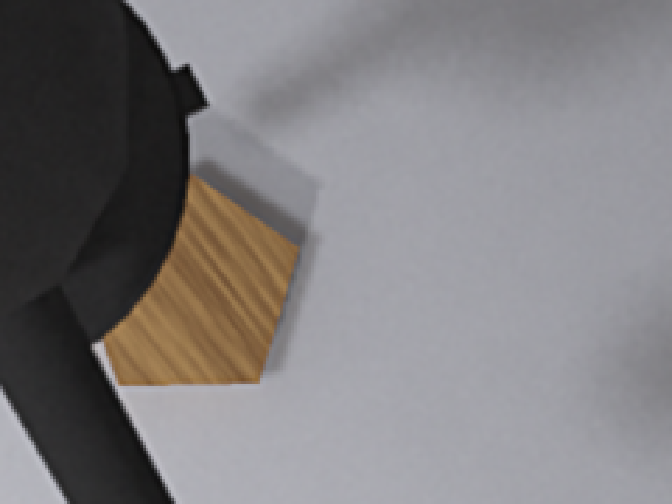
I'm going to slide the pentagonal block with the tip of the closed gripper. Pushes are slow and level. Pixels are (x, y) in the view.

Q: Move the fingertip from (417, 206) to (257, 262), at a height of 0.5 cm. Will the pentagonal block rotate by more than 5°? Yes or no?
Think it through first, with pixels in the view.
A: In the view, it goes mostly left.
The center of mass is at (185, 287).
The push's line passes through the center of mass.
Pushing left, through the center of mass, slides it with almost no turn.
Answer: No
